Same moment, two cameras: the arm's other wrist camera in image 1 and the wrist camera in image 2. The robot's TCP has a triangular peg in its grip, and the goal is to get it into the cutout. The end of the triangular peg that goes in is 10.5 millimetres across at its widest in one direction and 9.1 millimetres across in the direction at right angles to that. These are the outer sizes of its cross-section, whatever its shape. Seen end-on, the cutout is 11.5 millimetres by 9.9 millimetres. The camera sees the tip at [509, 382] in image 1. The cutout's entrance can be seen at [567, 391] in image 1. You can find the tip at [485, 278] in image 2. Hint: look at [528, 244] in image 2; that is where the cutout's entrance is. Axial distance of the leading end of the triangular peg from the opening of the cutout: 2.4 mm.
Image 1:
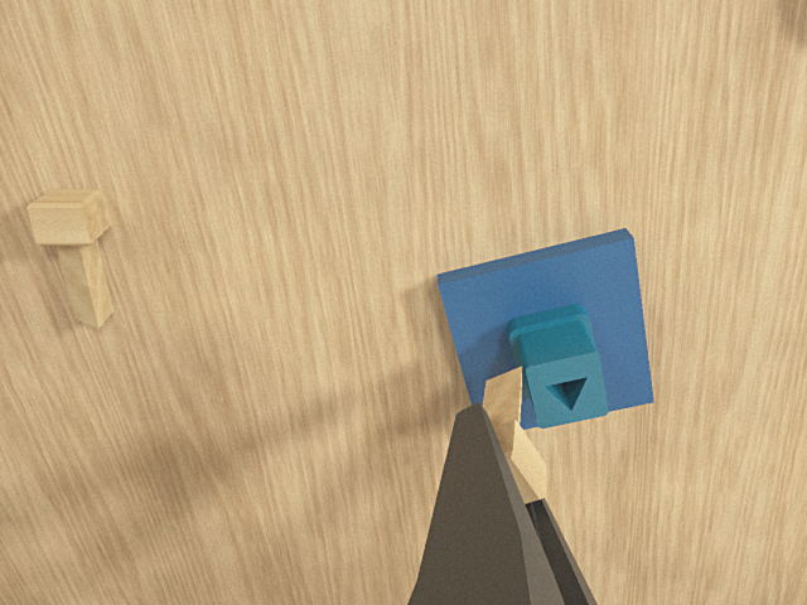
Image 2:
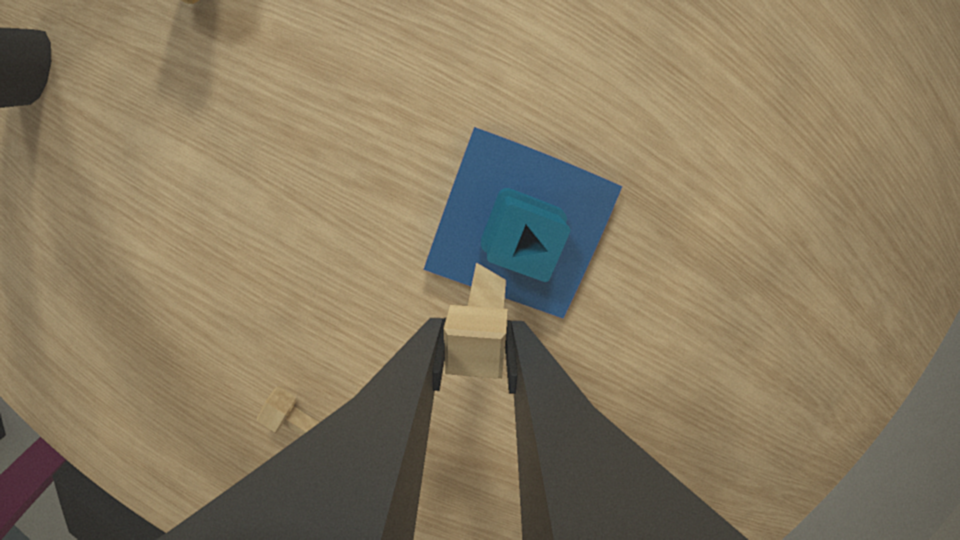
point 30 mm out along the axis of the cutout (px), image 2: [540, 276]
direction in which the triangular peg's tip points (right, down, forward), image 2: [0.10, -0.49, 0.86]
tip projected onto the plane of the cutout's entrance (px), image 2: [485, 276]

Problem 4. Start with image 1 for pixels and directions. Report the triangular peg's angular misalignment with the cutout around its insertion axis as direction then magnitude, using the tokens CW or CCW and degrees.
CCW 18
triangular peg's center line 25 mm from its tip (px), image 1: [503, 447]

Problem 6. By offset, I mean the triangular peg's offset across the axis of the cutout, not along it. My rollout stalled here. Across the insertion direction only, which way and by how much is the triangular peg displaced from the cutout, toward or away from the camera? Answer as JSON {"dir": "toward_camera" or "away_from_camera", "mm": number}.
{"dir": "toward_camera", "mm": 9.6}

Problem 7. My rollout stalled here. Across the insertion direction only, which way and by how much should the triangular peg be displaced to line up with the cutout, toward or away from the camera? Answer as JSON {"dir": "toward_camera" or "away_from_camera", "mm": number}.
{"dir": "away_from_camera", "mm": 9.6}
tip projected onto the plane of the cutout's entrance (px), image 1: [508, 377]

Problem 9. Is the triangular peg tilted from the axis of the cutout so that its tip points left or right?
right

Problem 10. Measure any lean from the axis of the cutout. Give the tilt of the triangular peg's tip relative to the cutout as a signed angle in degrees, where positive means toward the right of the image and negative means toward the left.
+11°
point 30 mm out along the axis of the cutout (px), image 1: [596, 469]
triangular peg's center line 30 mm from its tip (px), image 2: [476, 338]
